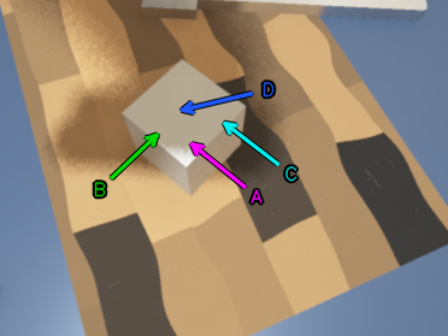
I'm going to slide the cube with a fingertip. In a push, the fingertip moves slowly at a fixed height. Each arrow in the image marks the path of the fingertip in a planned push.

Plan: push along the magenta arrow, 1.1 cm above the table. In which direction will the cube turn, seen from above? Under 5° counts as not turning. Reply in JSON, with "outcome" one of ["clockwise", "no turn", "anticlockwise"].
{"outcome": "no turn"}
